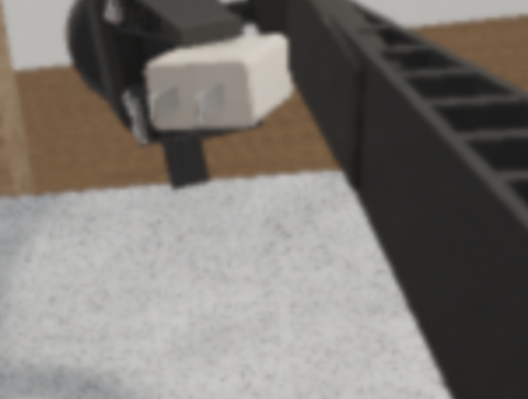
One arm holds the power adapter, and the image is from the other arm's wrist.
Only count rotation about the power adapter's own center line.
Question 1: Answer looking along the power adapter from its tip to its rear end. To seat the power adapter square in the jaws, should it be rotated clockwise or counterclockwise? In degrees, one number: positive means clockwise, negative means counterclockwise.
-6
